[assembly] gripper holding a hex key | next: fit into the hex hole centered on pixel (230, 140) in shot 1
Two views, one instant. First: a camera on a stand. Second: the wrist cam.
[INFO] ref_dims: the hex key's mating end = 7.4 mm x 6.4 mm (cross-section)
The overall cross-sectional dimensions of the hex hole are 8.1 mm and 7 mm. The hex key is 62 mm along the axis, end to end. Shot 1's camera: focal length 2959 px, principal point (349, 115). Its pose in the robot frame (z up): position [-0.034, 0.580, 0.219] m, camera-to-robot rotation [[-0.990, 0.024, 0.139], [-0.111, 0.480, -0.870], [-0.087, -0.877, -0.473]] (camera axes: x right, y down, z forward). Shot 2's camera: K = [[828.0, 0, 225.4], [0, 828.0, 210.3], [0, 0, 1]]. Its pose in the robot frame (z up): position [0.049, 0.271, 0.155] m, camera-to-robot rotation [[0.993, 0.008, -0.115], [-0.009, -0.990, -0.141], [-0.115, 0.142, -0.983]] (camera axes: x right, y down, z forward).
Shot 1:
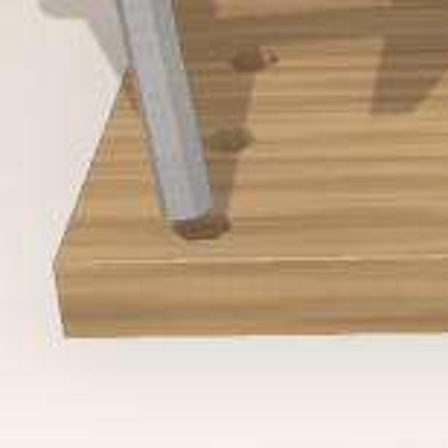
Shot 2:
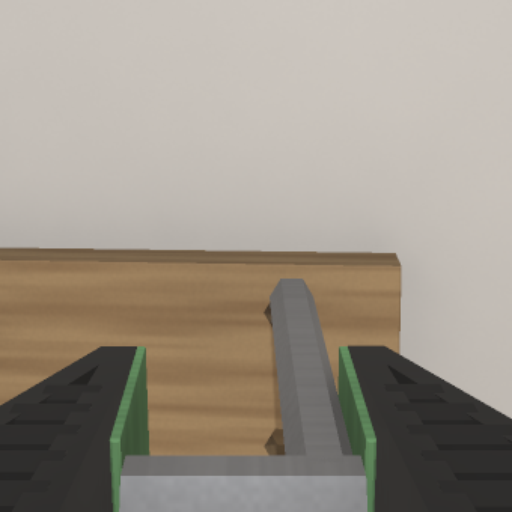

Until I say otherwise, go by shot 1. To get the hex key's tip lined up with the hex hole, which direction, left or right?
Right
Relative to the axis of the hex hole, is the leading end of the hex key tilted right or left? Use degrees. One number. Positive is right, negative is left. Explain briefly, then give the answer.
Leading end at (187, 212)
30 mm back along its center line: (144, 10)
If it were straight, that would be at (161, 18)
The difference has a component of 16.4 px left
At about 7.56 px/mm, that's 16.4 / 7.56 = 2.2 mm
Its tail end leans asin(2.2 / 30) = 4° that way, so its leading end points right
Answer: +4
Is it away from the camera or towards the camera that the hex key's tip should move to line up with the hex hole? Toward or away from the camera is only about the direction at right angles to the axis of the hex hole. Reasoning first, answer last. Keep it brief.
Shot 1: leading end at (187, 212), hex hole at (230, 140)
Shot 2: leading end at (291, 295), hex hole at (286, 447)
Let g be the gap along the axis, d the offset away from shot 1's camera, and s the offset to the right in shot 1
s ≈ -7.3 mm
In shot 1 it looks -9.2 mm out along the axis: 0.88 g + 0.48 d = -9.2
In shot 2 it looks -24.8 mm out along the axis: 0.41 g + 0.87 d + 0.28 s = -24.8
Solving: g = 5.1 mm, d = -28.6 mm
Answer: Away
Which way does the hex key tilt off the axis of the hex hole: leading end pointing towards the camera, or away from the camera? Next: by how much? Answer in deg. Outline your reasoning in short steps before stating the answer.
Leading end at (187, 212)
30 mm back along its center line: (144, 10)
If it were straight, that would be at (161, 18)
The difference has a component of 12.0 px away from the camera
At about 3.27 px/mm, that's 12.0 / 3.27 = 3.7 mm
Its tail end leans asin(3.7 / 30) = 7° that way, so its leading end points towards the camera
Answer: Towards, 7 degrees
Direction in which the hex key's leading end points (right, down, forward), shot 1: [0.17, 0.92, 0.36]
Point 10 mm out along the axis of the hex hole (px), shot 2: (283, 472)
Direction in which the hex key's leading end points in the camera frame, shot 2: [0.02, -0.24, 0.97]
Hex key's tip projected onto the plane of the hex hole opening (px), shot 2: (292, 288)
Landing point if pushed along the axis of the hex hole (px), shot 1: (191, 244)
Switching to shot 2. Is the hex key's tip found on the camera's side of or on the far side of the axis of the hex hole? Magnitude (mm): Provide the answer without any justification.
Camera's side, 29.5 mm
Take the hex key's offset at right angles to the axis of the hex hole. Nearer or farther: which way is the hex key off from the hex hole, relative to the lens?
Nearer
